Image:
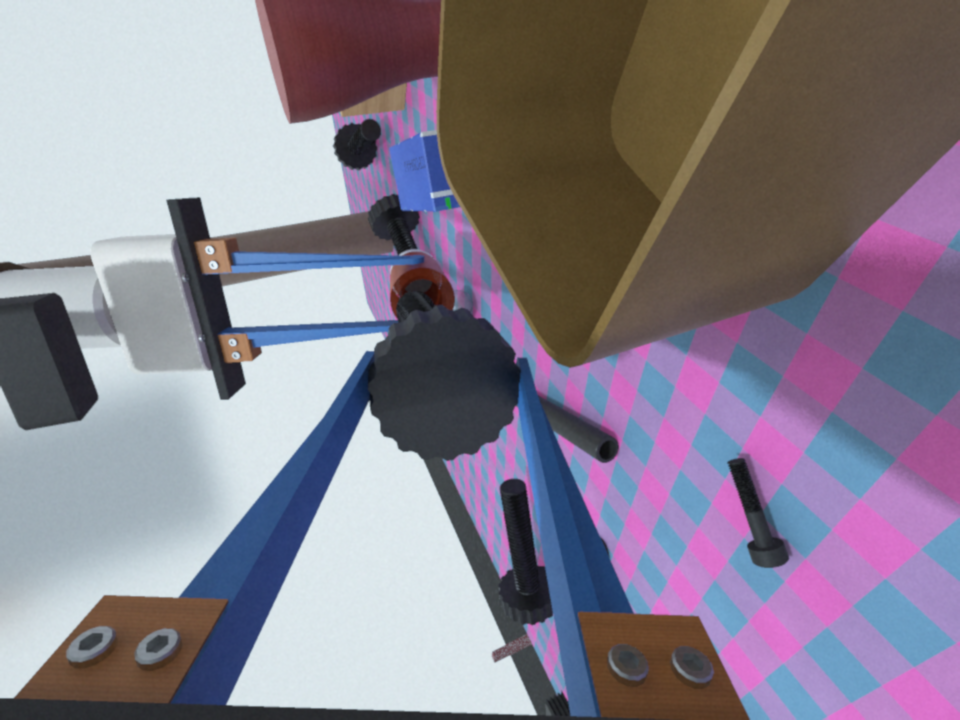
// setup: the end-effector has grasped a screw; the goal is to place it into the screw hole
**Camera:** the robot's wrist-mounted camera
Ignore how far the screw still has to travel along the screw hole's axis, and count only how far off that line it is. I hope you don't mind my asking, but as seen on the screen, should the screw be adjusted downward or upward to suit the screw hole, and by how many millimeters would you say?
Upward, 3.1 mm

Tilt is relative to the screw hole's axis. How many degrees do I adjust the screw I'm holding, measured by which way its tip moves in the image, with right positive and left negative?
3°

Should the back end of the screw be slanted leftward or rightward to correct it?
It should be slanted leftward.

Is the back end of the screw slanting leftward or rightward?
It slants rightward.

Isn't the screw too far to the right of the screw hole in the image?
No

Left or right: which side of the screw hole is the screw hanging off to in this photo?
left

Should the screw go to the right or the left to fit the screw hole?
It should go to the right.
